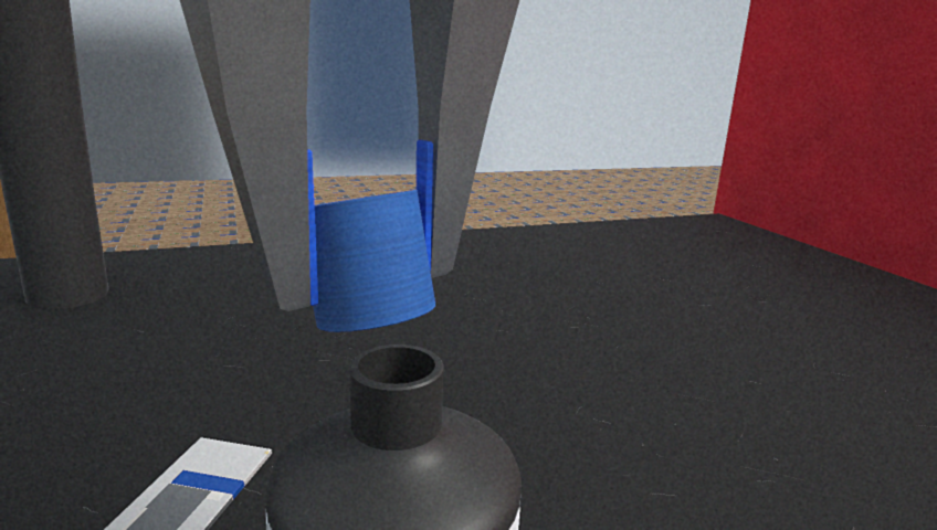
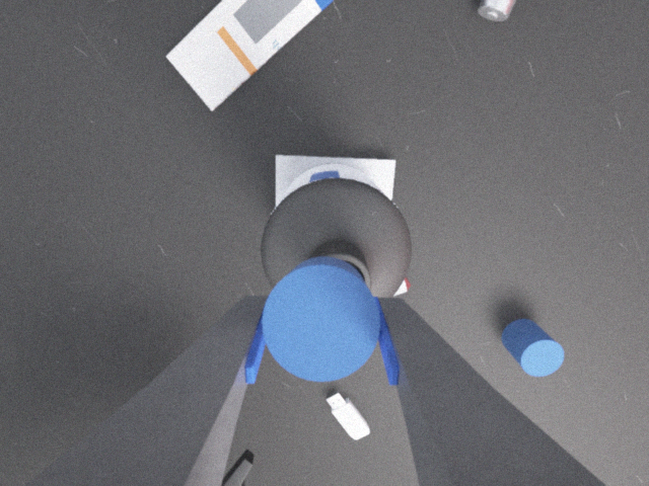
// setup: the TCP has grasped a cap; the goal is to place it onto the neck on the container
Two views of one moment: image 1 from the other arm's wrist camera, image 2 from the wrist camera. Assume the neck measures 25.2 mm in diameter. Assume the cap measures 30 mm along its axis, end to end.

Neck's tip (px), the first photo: (396, 364)
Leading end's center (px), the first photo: (377, 315)
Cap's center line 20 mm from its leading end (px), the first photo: (363, 238)
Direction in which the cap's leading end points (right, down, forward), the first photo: [0.15, 0.98, 0.14]
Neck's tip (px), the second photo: (338, 284)
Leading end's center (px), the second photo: (324, 300)
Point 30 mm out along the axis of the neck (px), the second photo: (342, 325)
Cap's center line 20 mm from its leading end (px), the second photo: (322, 314)
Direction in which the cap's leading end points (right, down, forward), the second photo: [0.03, -0.03, 1.00]
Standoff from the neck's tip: 15.5 mm
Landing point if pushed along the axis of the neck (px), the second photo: (324, 282)
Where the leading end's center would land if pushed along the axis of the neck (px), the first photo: (377, 368)
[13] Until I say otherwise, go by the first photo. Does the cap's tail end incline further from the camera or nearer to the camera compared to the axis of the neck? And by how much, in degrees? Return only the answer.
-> 12° further
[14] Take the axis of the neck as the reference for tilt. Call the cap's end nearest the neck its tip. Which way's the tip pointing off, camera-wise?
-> Toward the camera.
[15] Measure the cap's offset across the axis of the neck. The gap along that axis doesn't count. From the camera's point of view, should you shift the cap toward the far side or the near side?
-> The far side
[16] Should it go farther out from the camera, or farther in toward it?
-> Farther out from the camera, 2.2 mm.
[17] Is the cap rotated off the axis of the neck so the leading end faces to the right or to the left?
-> Right
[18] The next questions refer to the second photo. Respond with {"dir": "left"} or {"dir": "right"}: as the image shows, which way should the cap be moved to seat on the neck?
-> {"dir": "right"}
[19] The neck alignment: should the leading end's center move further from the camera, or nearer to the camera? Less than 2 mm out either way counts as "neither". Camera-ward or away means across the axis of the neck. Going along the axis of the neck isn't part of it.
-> neither
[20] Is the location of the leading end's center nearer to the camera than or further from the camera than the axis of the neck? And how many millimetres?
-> 1.2 mm nearer
